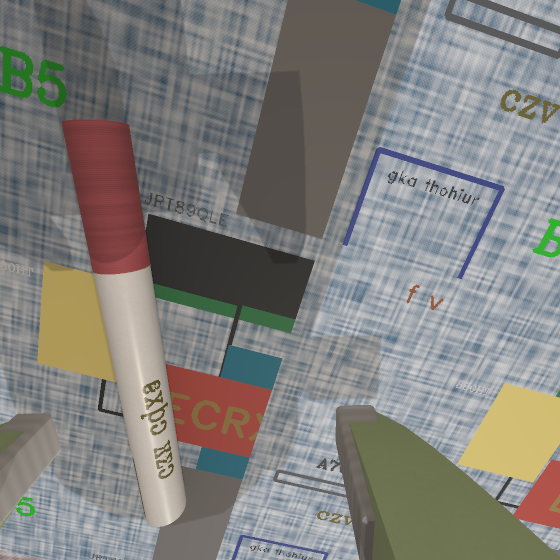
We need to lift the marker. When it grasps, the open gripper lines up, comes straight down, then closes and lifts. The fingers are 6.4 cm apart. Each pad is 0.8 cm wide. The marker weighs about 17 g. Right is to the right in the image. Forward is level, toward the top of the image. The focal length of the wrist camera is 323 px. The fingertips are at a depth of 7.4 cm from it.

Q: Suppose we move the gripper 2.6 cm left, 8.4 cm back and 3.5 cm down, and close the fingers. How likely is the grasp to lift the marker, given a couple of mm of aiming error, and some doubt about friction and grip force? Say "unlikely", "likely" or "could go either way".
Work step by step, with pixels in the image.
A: Open fingertips: [94, 533] and [248, 530]
Their height above the table: 0.9 cm
Way in: clear.
Between the pads: nothing. They close 0.9 cm to the side of it.
Answer: unlikely
